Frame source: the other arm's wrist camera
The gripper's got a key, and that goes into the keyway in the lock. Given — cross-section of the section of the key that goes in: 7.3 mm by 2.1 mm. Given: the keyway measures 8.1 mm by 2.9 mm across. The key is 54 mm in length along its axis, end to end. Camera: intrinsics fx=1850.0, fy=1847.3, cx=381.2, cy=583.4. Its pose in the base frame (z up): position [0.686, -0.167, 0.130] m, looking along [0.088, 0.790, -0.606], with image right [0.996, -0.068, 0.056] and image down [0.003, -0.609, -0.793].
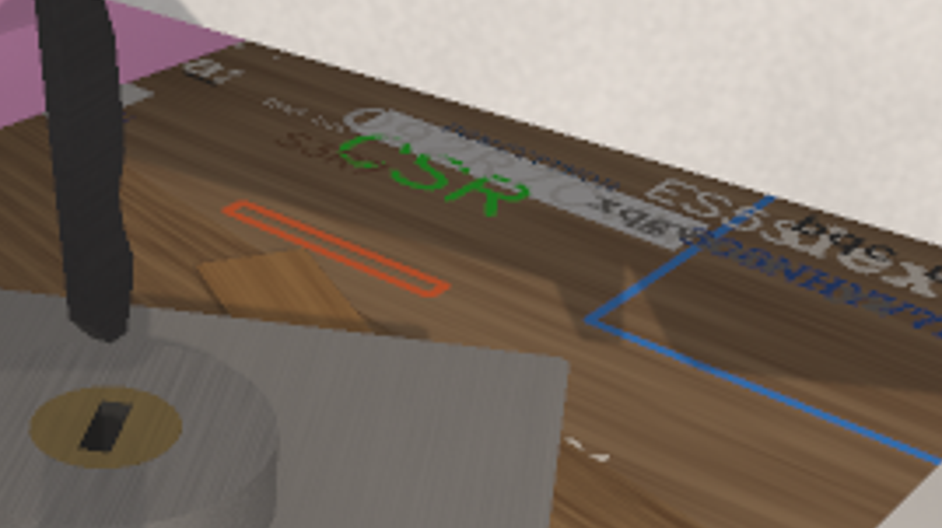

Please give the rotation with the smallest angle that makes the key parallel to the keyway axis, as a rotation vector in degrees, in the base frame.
[0, 3, 0]

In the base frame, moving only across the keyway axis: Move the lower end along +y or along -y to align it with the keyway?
+y

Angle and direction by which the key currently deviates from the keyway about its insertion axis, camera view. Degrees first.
20.0° clockwise

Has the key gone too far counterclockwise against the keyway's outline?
No

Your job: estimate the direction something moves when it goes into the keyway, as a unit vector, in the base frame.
[0.00, 0.00, -1.00]

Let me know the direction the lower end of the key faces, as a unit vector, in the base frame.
[0.05, 0.00, -1.00]

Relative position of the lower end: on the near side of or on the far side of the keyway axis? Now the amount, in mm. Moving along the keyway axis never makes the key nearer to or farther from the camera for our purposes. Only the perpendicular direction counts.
near side, 2 mm

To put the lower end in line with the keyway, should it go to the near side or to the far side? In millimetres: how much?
far side, 2 mm

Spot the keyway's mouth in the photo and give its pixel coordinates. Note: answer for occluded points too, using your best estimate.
(105, 426)

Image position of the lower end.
(108, 335)

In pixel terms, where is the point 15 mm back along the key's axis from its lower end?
(92, 167)

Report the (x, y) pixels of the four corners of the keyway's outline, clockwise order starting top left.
(101, 400), (133, 404), (110, 453), (77, 449)

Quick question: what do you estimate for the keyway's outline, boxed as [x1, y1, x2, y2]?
[77, 400, 133, 453]

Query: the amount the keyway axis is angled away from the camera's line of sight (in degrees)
57.4°

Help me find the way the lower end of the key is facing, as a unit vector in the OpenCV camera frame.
[-0.01, 0.79, 0.61]

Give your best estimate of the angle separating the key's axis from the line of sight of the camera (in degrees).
60.6°

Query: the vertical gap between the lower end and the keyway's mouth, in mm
10 mm

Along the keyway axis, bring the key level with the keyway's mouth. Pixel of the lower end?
(112, 440)

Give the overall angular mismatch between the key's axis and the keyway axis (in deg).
2.8°
